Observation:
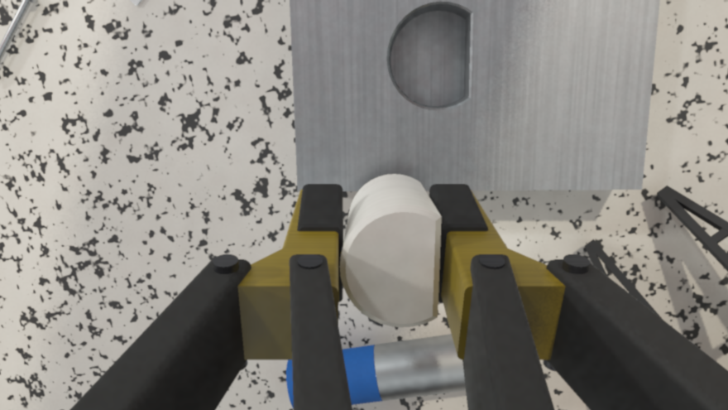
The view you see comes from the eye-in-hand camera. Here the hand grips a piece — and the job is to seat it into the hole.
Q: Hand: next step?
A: Swing the piece's back end 4° to the left, pivoting on its tip. Shift the piece 11.3 mm to the right and 43.7 mm toward the top of the picture. Then push it straight in.
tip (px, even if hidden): (393, 218)
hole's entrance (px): (439, 57)
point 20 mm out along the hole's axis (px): (443, 53)
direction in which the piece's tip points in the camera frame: [0.05, -0.22, 0.98]
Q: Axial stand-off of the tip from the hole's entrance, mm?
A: Unclear when looking along the axis: about 0 to 17 mm. A look from the side would settle it.
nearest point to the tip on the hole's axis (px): (440, 56)
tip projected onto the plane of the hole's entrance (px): (393, 214)
